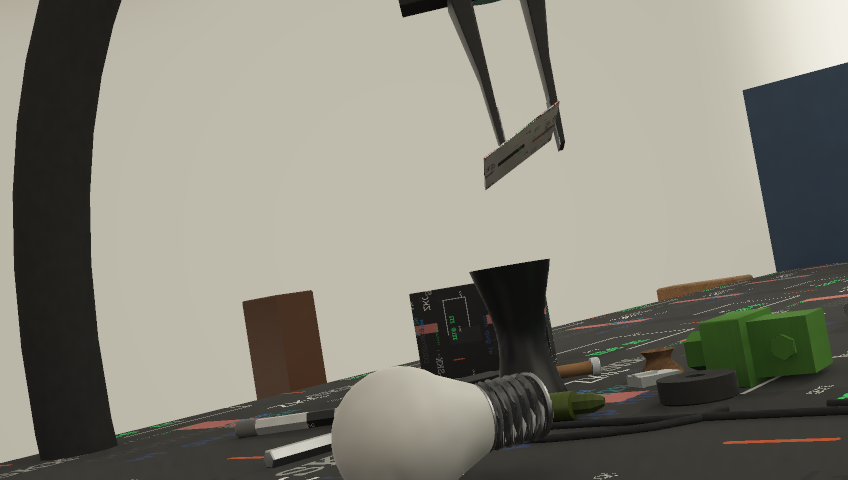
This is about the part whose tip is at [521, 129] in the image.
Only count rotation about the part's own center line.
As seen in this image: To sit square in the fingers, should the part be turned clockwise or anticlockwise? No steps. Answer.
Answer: Clockwise
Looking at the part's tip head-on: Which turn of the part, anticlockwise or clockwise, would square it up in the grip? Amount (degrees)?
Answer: Clockwise, 25°
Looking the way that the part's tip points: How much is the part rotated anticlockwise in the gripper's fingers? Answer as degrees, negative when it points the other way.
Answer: -25
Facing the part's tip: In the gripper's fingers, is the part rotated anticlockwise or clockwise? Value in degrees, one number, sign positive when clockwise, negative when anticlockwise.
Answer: -25
